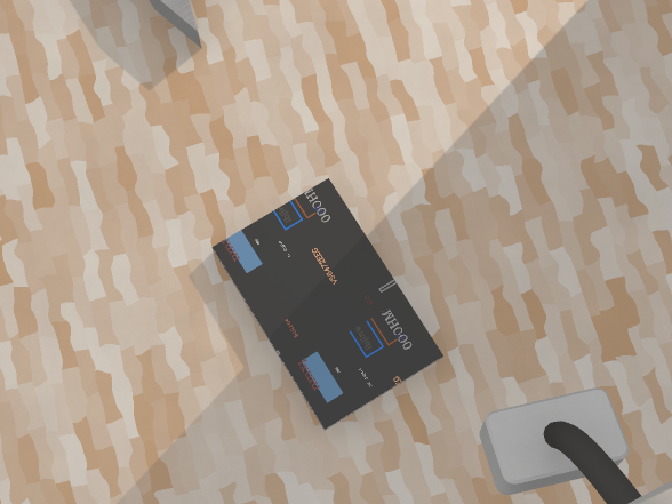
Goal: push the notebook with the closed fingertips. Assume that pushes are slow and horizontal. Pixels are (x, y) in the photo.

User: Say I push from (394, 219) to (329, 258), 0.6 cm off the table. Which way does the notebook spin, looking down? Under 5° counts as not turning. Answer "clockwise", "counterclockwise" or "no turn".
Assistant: counterclockwise
